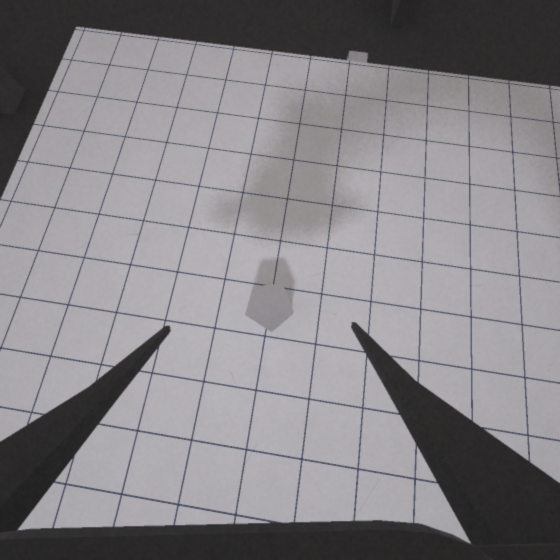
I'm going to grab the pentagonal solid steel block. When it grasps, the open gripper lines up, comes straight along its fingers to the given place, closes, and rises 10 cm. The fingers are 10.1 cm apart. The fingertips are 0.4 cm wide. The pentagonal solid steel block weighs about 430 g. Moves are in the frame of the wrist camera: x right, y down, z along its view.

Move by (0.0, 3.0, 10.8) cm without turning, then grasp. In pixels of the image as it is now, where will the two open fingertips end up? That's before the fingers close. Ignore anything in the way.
(218, 337) and (319, 335)

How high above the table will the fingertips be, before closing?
1.3 cm

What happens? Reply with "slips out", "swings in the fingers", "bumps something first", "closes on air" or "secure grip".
closes on air
